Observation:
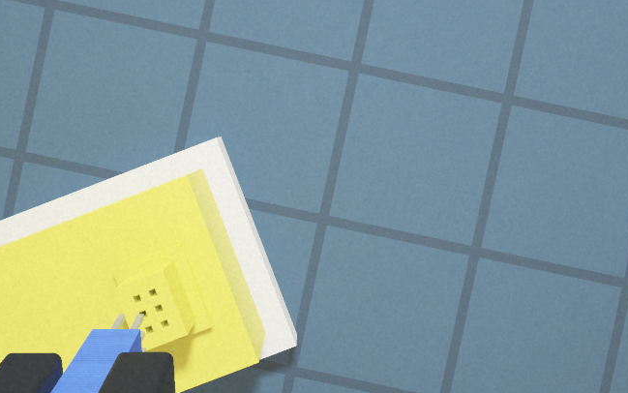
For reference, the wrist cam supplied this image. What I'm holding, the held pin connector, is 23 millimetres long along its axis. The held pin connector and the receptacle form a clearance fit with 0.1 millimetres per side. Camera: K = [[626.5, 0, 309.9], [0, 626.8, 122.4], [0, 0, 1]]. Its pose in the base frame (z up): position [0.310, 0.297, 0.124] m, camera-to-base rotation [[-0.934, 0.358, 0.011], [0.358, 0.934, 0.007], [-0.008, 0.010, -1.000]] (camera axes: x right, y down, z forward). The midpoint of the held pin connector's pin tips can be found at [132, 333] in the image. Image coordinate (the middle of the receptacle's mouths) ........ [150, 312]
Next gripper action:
Swing the held pin connector's rear end 11.3 deg up in the image, pivoting on its leading end. Twist it 20.5 deg counterclockwise, as seen from its rear end. Then slide it straight in.

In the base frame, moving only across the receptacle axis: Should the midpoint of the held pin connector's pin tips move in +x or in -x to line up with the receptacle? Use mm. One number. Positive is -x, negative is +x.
0

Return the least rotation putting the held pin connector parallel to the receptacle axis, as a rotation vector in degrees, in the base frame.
[11, -4, 0]

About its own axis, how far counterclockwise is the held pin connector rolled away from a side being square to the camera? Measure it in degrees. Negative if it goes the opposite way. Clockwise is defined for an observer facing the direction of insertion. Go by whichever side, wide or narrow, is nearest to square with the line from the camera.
+29.0

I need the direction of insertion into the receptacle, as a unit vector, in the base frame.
[0.00, 0.00, -1.00]

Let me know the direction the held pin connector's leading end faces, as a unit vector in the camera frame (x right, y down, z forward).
[0.01, -0.21, 0.98]

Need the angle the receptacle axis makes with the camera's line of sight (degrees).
22.3 deg

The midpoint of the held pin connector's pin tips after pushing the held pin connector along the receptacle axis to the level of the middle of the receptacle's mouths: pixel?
[150, 312]
